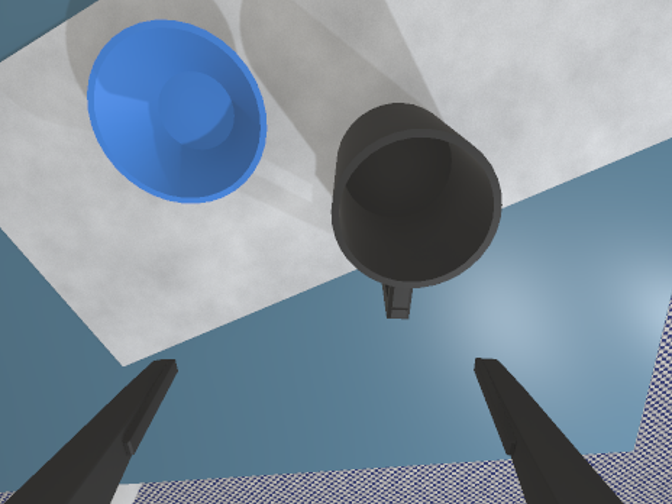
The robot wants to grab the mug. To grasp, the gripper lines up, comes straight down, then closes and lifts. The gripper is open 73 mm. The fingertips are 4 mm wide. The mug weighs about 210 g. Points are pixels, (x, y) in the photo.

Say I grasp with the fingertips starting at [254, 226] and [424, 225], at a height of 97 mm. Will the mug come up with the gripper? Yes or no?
No
